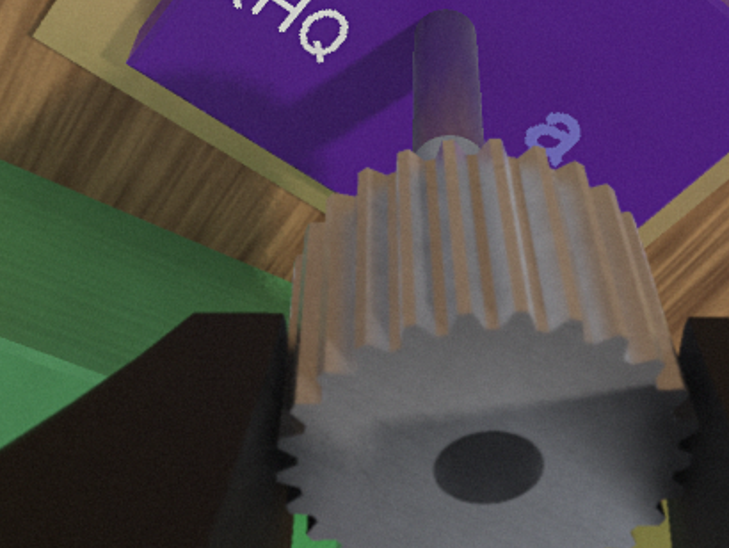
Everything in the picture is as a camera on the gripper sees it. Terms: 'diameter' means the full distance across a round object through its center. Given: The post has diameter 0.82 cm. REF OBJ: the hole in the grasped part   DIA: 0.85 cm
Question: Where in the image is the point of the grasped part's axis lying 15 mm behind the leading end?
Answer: [482, 407]
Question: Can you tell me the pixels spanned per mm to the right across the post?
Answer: 9.0
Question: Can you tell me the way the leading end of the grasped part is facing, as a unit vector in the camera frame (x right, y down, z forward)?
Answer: [-0.05, -0.61, 0.79]
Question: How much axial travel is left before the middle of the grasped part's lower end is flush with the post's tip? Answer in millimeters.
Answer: 25 mm
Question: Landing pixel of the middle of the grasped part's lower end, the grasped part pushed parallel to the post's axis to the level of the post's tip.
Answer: [462, 133]
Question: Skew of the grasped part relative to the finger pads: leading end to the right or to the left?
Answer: Left
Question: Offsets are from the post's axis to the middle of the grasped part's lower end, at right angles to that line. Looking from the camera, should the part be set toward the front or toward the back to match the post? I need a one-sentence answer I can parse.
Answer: It should be set toward the back.
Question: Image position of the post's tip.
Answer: [449, 165]
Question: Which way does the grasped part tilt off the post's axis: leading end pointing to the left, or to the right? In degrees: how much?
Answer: 2 deg left
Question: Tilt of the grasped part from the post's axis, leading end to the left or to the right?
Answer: Left
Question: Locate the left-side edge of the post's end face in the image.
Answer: [412, 167]
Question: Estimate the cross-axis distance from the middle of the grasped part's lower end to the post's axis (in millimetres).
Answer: 5
